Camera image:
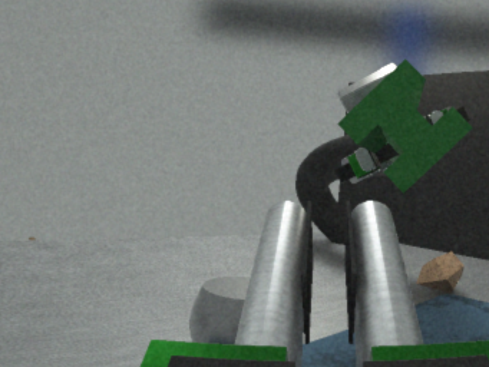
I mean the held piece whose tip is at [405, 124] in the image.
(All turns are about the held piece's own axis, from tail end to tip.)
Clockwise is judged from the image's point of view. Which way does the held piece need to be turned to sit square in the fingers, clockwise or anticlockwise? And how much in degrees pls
Clockwise, 17°
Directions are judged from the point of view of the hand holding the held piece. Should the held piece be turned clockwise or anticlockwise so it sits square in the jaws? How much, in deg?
Anticlockwise, 17°
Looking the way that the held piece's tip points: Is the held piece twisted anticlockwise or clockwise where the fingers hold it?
Clockwise
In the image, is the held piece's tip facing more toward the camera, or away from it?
Toward
